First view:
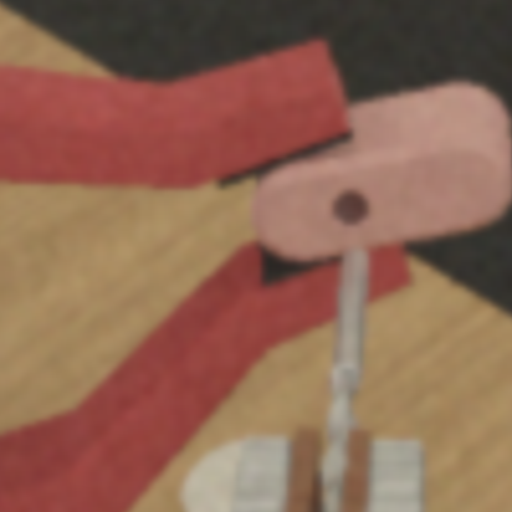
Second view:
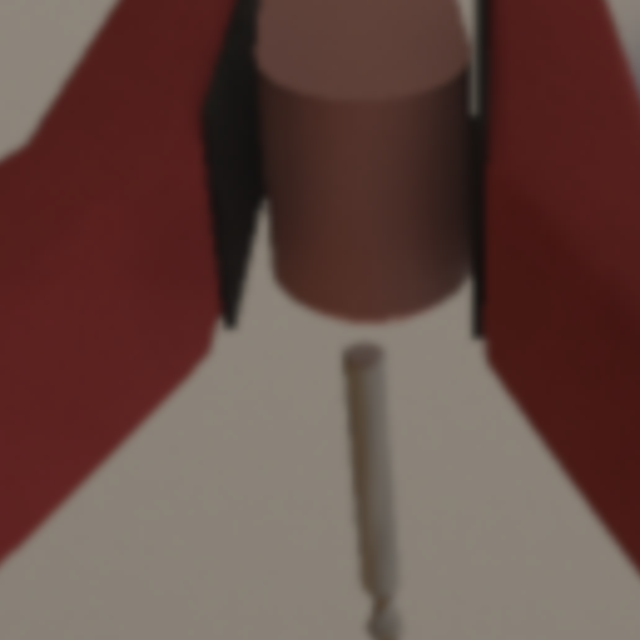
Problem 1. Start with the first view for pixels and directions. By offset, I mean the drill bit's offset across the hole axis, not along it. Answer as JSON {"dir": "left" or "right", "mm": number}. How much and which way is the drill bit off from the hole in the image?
{"dir": "right", "mm": 1}
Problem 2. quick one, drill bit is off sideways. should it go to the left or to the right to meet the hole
to the left
